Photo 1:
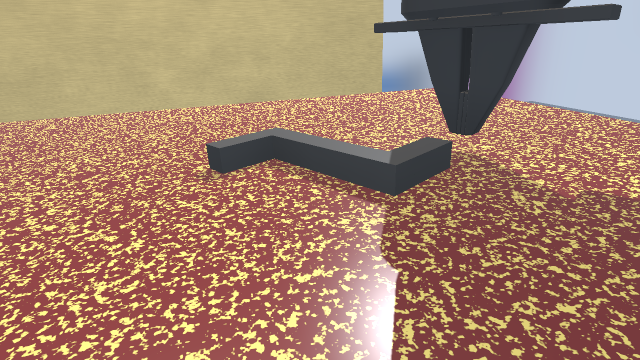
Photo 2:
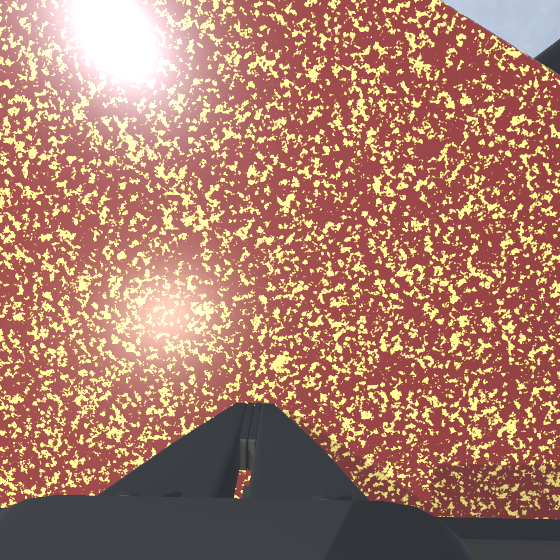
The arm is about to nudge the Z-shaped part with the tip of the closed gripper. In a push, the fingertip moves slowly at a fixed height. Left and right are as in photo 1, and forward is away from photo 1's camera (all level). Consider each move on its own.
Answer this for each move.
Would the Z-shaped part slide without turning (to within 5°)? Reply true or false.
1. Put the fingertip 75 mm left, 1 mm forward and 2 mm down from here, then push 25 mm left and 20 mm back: false
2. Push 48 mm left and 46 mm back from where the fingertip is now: false
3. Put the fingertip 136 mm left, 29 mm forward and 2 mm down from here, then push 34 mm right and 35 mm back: true
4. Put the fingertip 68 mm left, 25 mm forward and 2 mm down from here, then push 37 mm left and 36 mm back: false
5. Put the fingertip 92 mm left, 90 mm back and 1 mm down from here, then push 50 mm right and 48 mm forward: false
